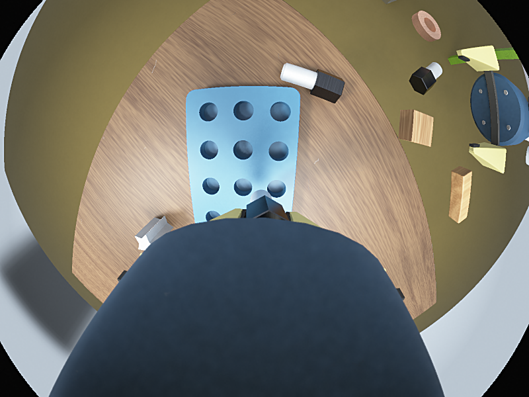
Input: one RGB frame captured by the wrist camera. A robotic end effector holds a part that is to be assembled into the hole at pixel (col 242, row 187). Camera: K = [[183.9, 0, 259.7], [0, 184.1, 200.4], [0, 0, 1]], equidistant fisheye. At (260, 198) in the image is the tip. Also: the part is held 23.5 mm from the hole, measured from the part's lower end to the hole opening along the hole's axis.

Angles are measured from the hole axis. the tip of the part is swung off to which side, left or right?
left

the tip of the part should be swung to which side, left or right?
right

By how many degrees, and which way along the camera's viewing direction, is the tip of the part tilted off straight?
5° away from the camera

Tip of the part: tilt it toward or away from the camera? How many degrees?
Toward, 5°

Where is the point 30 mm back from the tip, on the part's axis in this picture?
(264, 215)

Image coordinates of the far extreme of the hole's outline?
(240, 195)

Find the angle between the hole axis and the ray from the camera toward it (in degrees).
21°

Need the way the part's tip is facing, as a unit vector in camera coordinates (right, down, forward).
[-0.07, -0.35, 0.93]

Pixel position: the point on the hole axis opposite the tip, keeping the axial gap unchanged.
(238, 197)

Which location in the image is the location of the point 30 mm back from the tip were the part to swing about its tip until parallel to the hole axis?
(258, 217)

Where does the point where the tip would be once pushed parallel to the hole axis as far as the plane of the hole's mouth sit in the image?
(262, 188)
